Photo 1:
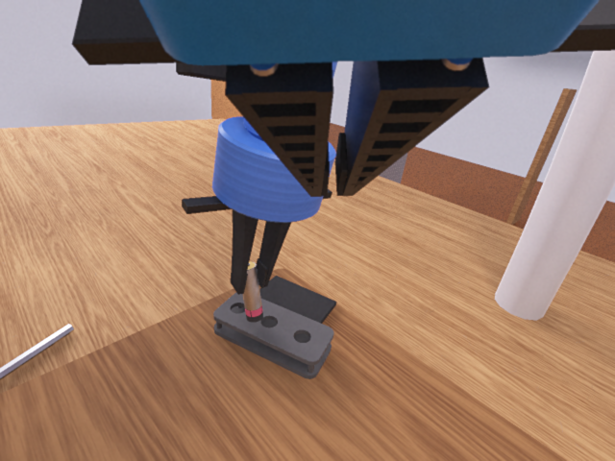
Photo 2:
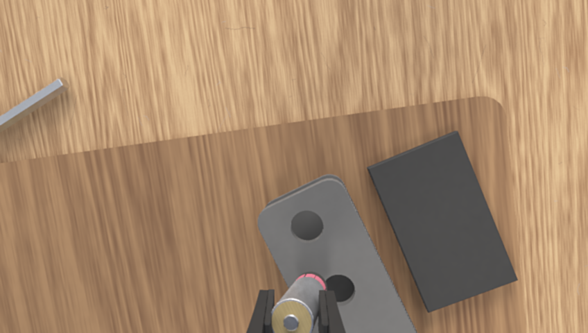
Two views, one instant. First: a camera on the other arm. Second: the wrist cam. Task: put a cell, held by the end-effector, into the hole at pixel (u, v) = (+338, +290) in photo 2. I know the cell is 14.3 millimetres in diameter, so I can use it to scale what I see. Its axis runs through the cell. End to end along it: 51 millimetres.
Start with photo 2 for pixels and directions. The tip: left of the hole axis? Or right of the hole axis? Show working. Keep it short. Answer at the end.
Tip at (311, 288), hole at (338, 290)
Gap along the axis ≈ 7.7 mm
Pushed straight in, it lands at (311, 281)
Its miss has a component of 27.1 px left
Scale that way ≈ 2.21 px/mm
Offset = 27.1 / 2.21 = 12.3 mm
Final answer: Left
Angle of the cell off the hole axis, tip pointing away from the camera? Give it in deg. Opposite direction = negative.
+10
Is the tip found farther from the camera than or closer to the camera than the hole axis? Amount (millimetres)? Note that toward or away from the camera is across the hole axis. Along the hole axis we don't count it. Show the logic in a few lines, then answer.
Photo 2: tip at (311, 288), hole at (338, 290)
Photo 1: tip at (255, 317), hole at (269, 321)
Let g be the gap along the axis, d the offset away from photo 2's camera, and s the offset to the right in photo 2
s ≈ -12.3 mm
In photo 2 it looks -1.4 mm out along the axis: 0.38 g + 0.92 d + 0.08 s = -1.4
In photo 1 it looks 3.0 mm out along the axis: 0.73 g - 0.57 d + 0.38 s = 3.0
Solving: g = 7.7 mm, d = -3.6 mm
Final answer: Closer, 3.6 mm
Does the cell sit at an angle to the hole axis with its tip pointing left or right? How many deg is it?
Right, 5°
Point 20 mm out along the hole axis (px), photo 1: (270, 303)
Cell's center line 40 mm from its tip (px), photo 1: (248, 276)
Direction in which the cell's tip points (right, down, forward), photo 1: [0.07, 0.92, 0.39]
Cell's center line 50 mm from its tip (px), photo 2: (291, 321)
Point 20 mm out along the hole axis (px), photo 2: (339, 309)
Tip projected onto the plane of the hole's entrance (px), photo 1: (254, 324)
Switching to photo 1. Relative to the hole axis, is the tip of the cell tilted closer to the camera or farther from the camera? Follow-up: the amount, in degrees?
Closer, 6°
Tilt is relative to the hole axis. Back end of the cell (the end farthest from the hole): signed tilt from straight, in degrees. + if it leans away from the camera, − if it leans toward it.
6°
